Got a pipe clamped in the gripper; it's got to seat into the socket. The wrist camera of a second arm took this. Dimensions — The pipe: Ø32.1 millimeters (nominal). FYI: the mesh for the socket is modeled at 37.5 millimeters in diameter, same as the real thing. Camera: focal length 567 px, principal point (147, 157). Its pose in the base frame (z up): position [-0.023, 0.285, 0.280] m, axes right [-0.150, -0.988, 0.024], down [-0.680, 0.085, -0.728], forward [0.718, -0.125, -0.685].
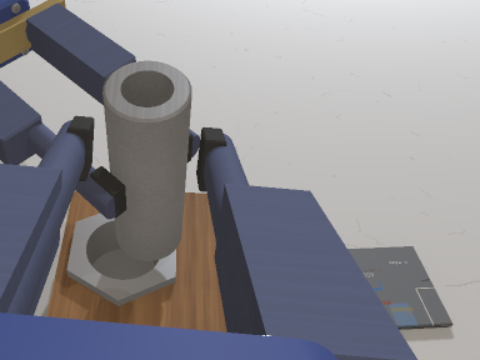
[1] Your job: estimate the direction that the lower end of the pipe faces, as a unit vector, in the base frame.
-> [0.11, -0.05, -0.99]

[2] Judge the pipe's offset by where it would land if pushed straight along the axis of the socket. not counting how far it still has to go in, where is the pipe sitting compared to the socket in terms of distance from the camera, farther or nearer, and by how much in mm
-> farther, 1.7 mm

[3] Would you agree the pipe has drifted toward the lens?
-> No

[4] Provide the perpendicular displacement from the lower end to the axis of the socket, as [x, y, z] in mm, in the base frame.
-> [0.2, 12.3, 0.0]

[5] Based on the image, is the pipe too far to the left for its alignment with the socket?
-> No

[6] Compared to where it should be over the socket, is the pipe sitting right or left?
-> right

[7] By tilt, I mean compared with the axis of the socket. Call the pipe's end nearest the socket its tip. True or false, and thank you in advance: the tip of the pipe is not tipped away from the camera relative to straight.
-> False

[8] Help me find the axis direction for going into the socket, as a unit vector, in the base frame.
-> [0.00, 0.00, -1.00]

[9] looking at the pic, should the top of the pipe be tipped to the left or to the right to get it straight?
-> right

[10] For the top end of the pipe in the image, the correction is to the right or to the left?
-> right
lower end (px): (148, 231)
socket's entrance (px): (123, 248)
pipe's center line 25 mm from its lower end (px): (148, 201)
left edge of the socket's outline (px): (86, 247)
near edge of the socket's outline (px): (122, 279)
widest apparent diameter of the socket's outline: 75 px
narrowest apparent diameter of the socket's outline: 60 px
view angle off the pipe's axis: 32.6 degrees
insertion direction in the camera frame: [-0.02, 0.73, 0.69]
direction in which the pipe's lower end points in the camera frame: [0.01, 0.64, 0.77]
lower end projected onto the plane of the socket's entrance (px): (148, 245)
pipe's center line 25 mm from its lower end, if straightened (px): (150, 196)
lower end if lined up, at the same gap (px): (123, 234)
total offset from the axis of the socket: 12.3 mm
